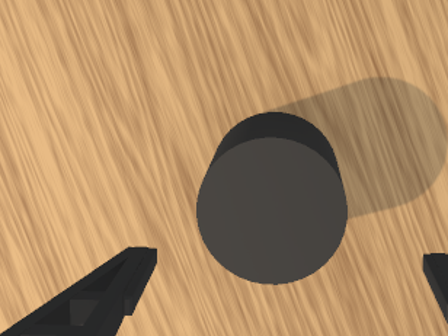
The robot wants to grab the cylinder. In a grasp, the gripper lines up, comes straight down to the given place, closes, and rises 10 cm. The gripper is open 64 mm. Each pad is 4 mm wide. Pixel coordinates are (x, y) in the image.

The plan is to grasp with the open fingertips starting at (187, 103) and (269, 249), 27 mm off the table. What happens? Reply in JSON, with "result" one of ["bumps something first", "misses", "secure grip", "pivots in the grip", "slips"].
{"result": "bumps something first"}
